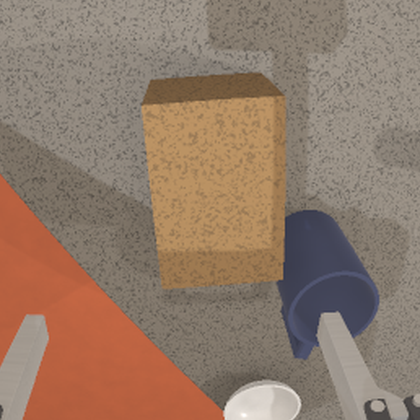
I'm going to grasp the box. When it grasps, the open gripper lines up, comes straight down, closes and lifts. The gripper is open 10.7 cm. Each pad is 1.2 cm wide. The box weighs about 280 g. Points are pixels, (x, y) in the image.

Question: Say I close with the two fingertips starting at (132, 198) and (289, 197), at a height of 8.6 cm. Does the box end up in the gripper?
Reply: Yes.
